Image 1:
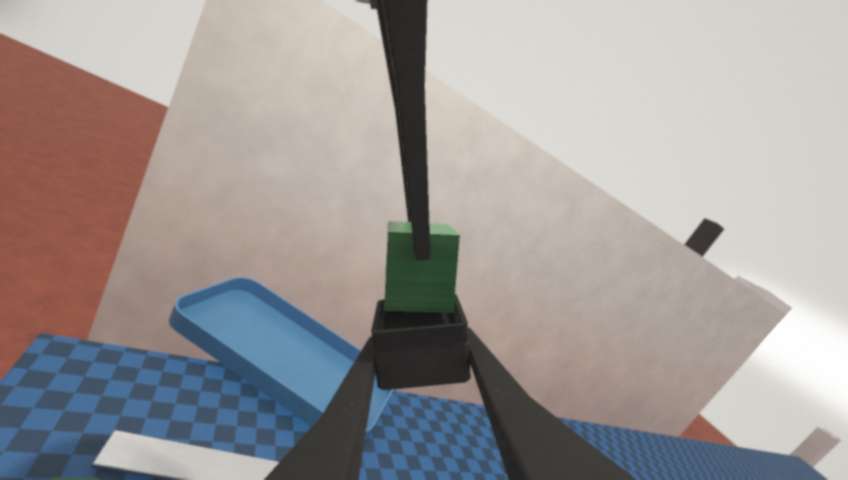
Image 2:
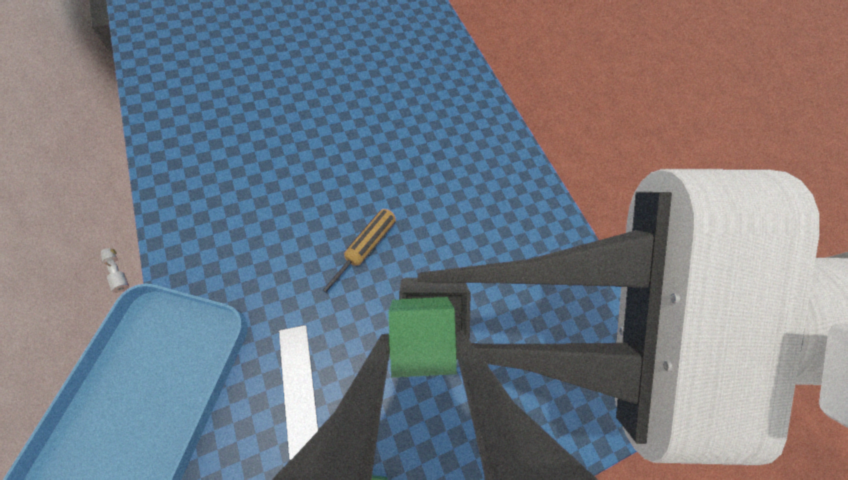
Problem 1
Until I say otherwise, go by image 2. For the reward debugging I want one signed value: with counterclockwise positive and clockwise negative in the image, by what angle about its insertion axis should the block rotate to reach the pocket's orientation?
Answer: -3°

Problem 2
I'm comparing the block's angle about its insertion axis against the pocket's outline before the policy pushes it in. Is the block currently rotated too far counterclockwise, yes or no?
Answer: Yes.

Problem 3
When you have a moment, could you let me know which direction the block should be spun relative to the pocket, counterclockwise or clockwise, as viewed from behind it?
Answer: Clockwise

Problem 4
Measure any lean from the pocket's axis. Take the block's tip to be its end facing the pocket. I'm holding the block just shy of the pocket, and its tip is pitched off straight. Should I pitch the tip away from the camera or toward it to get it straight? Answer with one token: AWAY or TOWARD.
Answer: TOWARD

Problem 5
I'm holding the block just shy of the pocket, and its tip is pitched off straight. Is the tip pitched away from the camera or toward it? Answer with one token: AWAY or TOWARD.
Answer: AWAY

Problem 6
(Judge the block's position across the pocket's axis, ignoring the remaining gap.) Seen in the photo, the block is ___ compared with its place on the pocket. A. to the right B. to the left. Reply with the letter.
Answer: B

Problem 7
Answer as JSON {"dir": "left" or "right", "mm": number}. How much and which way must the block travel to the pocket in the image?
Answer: {"dir": "right", "mm": 6.8}

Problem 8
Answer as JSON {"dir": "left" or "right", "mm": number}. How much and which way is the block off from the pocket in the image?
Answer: {"dir": "left", "mm": 6.8}
